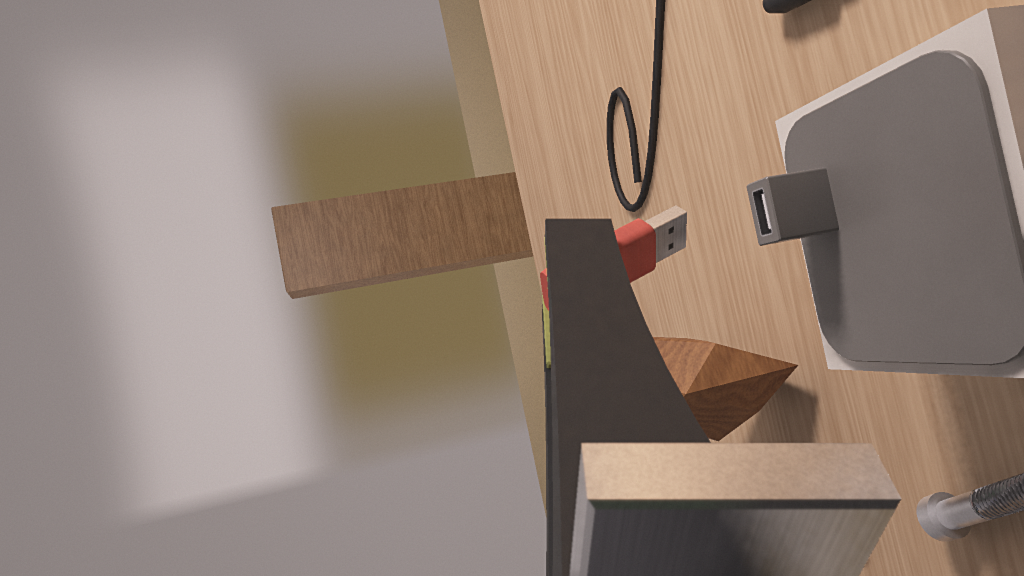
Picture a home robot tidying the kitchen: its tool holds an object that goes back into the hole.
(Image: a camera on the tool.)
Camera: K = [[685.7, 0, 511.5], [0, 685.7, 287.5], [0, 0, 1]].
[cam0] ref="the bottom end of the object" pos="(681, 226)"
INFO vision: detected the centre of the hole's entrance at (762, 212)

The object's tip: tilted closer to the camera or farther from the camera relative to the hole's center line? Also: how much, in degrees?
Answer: 6 deg farther
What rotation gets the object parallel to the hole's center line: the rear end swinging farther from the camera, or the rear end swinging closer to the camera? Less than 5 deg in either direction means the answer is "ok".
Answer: Farther
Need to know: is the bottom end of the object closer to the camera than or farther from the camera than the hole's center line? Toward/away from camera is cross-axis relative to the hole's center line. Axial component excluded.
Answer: Farther
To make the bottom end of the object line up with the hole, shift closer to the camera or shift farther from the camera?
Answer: Closer
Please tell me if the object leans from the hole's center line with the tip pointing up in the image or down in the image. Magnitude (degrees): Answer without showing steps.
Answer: 15 deg up
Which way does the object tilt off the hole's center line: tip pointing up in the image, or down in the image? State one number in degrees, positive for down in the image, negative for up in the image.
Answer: -15
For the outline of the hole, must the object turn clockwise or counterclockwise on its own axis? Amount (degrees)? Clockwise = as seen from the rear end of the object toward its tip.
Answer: 40 deg counterclockwise
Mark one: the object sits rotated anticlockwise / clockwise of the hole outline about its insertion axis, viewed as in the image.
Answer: clockwise
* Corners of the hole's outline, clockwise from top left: (752, 192), (762, 188), (772, 232), (761, 235)
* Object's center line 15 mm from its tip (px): (638, 248)
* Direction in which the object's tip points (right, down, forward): [0.85, -0.43, 0.32]
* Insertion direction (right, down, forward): [0.95, -0.18, 0.24]
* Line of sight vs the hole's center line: 55 deg
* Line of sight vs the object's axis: 57 deg
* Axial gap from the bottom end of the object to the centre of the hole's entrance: 21.5 mm
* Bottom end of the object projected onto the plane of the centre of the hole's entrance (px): (750, 214)
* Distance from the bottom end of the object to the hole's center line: 5.6 mm
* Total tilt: 16 deg
